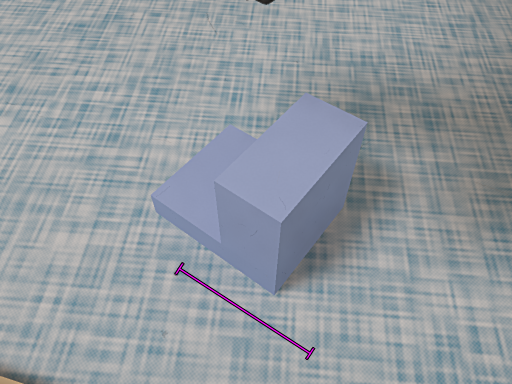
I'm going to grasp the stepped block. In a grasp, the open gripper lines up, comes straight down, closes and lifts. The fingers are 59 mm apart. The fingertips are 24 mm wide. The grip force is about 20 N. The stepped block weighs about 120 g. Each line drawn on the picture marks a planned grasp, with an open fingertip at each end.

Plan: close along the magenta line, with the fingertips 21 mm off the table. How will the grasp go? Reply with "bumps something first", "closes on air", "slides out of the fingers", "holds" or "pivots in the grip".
closes on air

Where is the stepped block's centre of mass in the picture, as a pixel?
(271, 193)
